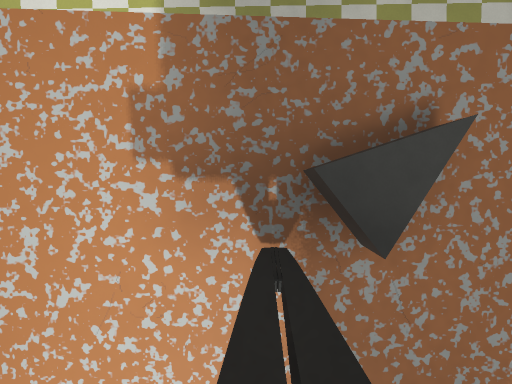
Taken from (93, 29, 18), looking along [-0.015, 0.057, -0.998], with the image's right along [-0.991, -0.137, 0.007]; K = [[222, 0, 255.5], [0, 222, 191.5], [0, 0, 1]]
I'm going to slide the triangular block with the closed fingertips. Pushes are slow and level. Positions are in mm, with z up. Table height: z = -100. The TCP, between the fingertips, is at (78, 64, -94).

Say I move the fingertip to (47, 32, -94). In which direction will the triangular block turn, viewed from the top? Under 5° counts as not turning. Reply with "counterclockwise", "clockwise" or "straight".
straight
